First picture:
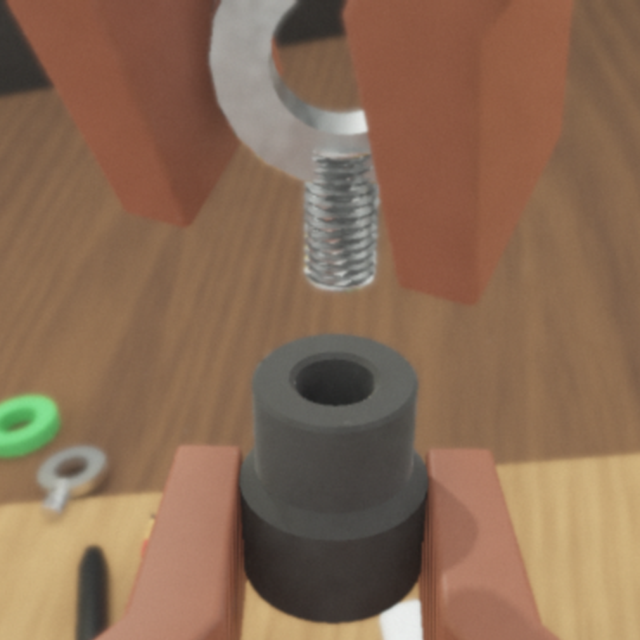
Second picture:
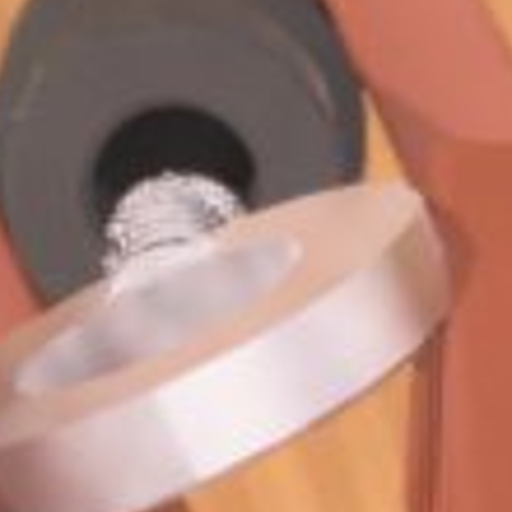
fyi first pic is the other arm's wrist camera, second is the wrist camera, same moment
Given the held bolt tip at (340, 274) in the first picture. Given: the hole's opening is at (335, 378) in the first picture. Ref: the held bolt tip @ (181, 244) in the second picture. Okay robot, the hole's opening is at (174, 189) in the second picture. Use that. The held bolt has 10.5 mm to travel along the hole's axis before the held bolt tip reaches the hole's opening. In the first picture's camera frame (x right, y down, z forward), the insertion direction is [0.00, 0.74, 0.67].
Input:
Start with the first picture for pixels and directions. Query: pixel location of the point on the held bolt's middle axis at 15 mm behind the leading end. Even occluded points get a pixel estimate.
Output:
(343, 99)
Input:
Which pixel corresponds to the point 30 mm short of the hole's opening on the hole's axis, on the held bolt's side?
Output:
(339, 39)
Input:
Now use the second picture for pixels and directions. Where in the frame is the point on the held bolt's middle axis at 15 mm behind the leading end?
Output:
(180, 336)
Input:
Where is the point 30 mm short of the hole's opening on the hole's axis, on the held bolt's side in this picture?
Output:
(169, 368)
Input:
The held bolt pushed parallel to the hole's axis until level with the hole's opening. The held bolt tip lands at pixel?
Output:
(182, 189)
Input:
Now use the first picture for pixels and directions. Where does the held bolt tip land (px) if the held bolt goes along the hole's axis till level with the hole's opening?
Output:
(338, 379)
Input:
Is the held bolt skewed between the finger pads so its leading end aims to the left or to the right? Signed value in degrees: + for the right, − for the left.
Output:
0
